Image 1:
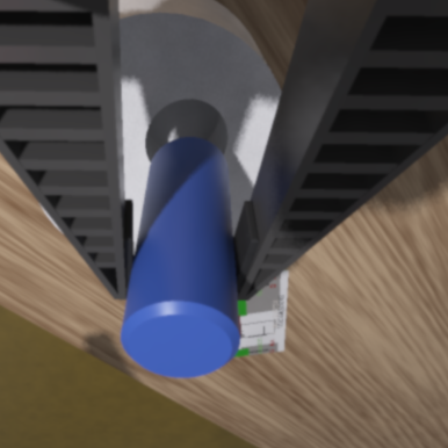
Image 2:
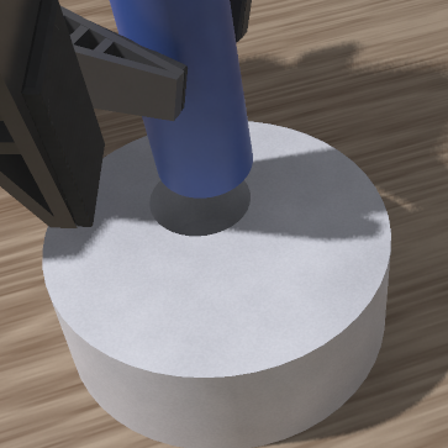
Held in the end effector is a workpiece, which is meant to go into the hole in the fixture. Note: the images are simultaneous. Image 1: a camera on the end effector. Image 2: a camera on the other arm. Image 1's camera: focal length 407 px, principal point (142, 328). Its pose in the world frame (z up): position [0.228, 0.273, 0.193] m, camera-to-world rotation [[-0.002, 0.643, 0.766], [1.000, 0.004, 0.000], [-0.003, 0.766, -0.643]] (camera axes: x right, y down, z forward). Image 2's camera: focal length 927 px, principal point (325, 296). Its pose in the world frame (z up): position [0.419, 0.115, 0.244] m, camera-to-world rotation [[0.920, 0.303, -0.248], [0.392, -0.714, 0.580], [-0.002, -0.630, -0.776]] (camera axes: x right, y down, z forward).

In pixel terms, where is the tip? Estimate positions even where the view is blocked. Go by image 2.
(206, 165)

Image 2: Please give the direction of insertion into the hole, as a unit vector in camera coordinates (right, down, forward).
[0.00, 0.63, 0.78]

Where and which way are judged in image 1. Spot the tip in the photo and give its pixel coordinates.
(188, 173)

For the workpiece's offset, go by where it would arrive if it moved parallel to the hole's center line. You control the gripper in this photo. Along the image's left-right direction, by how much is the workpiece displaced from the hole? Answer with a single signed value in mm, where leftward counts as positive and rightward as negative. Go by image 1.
+0.8 mm

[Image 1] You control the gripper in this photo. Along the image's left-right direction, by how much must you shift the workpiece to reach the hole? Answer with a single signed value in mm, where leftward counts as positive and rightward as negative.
-0.8 mm

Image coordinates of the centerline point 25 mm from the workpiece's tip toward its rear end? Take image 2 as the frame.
(192, 104)

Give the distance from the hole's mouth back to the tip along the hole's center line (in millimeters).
15.6

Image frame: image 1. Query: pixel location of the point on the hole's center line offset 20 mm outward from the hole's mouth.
(189, 170)

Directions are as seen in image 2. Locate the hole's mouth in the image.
(200, 199)

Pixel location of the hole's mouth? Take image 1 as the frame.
(186, 143)

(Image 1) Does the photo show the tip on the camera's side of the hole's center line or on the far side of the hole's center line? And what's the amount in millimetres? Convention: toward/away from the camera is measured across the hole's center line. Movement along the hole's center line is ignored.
3.7 mm to the far side

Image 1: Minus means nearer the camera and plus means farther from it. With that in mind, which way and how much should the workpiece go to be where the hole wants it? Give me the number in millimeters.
-3.7 mm

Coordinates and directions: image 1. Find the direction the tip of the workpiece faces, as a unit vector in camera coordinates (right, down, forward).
[0.10, -0.76, 0.64]

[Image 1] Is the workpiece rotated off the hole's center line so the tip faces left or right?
Right

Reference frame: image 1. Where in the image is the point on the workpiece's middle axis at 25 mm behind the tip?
(186, 213)

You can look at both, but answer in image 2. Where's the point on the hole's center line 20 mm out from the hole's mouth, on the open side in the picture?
(193, 151)

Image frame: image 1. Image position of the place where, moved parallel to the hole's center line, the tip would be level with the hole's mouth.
(185, 152)

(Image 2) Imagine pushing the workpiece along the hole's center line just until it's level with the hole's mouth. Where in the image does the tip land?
(211, 202)
